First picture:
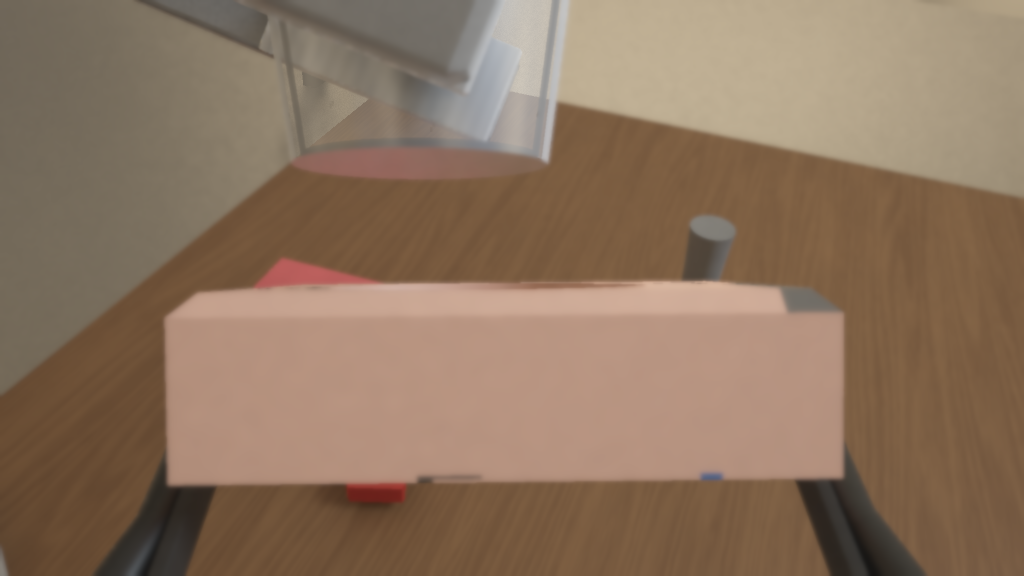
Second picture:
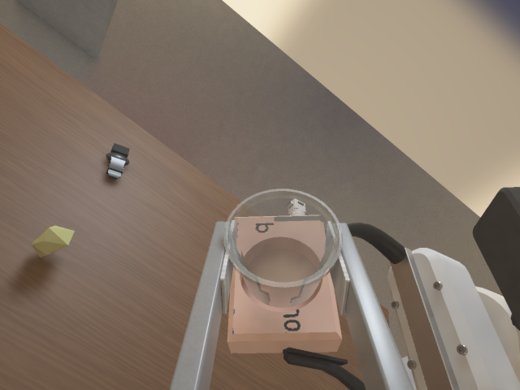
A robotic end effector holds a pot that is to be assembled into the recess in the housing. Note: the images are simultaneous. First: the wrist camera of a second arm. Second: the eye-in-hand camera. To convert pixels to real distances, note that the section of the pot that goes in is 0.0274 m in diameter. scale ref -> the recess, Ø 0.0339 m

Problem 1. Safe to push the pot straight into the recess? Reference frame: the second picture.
Not yet. Shift the pot 7 mm away from the viewer. Then slide it straight in.
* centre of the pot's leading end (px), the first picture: (421, 165)
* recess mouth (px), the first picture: (488, 286)
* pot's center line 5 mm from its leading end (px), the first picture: (420, 119)
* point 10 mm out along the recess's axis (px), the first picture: (487, 194)
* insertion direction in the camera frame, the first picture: [0.01, 1.00, 0.02]
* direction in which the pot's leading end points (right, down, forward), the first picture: [0.01, 1.00, 0.02]
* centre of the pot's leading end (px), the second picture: (281, 271)
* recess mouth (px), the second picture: (281, 271)
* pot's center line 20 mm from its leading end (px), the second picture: (282, 240)
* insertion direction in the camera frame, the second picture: [0.04, 0.66, 0.75]
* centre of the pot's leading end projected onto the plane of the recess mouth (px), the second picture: (281, 287)
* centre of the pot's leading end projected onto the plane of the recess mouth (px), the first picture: (422, 286)
